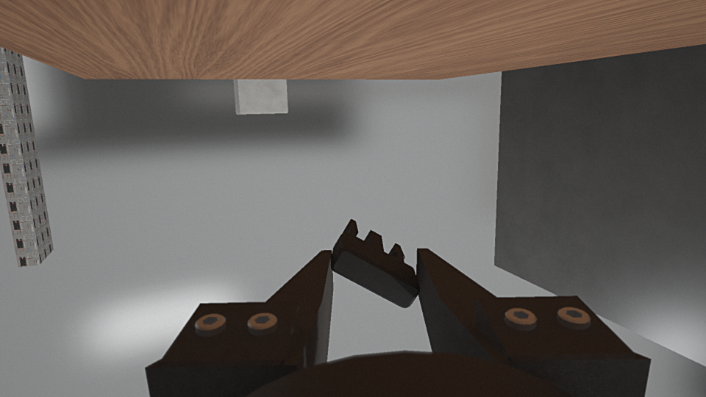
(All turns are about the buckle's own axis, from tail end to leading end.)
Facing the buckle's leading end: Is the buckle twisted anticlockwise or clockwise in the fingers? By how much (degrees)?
anticlockwise, 31°
